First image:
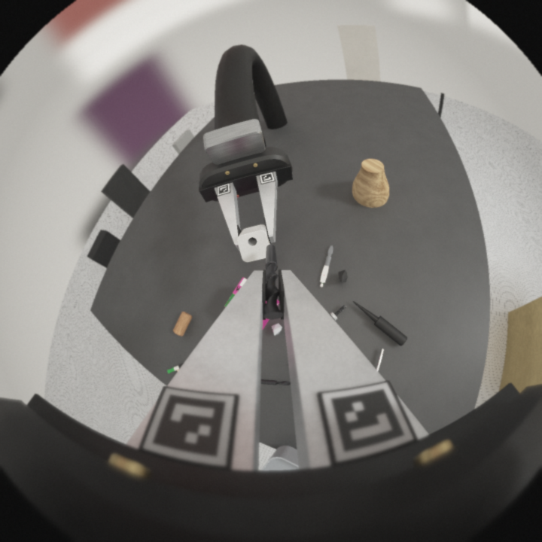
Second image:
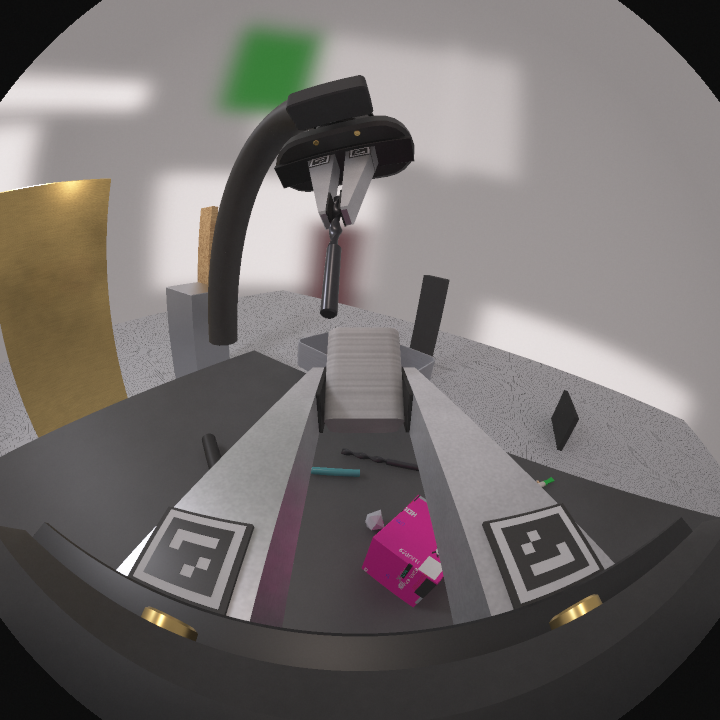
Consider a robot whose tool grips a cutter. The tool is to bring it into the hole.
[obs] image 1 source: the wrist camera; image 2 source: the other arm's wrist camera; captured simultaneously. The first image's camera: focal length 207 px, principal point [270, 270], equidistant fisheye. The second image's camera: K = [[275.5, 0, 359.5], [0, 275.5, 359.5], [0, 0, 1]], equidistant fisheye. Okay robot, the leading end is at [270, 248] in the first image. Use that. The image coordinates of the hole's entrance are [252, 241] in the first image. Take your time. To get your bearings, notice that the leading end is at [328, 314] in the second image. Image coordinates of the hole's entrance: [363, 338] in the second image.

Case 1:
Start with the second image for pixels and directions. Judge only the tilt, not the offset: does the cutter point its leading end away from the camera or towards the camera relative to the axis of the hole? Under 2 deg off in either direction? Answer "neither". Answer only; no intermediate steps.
neither
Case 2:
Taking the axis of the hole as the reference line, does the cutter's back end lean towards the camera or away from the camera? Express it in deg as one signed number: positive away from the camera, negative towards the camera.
0
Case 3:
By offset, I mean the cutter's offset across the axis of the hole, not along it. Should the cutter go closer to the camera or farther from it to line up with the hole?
Closer
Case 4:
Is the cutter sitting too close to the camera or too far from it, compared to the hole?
Too far
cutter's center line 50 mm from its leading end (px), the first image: [271, 271]
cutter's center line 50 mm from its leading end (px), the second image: [334, 240]
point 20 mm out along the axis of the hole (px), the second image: [363, 297]
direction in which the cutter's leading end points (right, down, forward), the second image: [0.00, 0.91, -0.43]
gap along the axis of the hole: 15 mm
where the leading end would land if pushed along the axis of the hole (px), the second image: [326, 345]
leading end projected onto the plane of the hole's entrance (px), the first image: [270, 243]
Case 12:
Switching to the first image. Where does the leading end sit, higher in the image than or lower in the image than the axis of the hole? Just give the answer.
lower
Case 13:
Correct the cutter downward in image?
No
